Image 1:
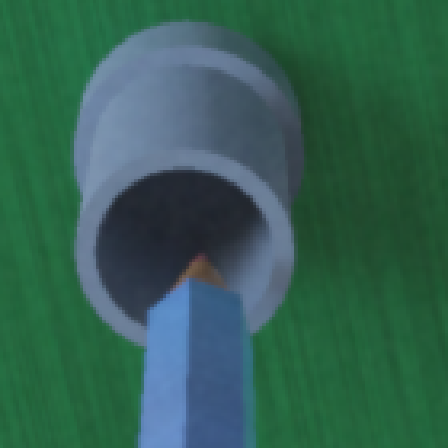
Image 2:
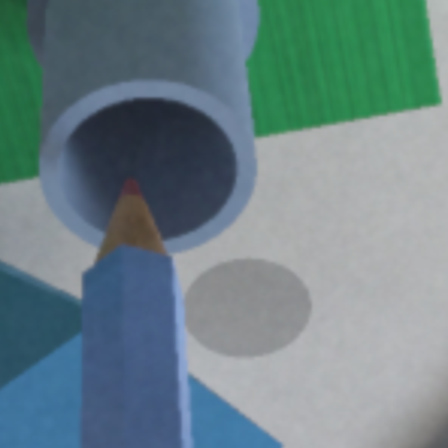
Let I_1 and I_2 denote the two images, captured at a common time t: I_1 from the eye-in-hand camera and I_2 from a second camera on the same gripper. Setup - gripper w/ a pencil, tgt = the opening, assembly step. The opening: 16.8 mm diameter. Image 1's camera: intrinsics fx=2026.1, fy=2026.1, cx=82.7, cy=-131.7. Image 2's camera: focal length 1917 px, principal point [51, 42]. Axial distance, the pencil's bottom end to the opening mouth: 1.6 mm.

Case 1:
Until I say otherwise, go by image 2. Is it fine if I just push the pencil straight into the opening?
Yes. It's lined up and straight, so push it straight in.
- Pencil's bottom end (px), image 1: [202, 259]
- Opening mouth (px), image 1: [184, 253]
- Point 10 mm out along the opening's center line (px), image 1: [182, 296]
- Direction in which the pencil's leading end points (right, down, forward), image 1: [0.06, -0.20, 0.98]
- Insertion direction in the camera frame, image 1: [0.06, -0.20, 0.98]
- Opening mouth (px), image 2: [147, 171]
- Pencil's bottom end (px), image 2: [130, 182]
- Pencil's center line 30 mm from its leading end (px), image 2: [136, 409]
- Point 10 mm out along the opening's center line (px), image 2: [150, 238]
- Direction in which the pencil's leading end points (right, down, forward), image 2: [0.02, -0.54, 0.84]
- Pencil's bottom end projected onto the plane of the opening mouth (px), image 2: [130, 172]
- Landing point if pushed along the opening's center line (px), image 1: [202, 252]
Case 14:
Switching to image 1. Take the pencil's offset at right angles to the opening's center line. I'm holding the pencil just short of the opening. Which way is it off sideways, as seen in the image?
Right.
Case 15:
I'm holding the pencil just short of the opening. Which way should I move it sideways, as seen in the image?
Left.
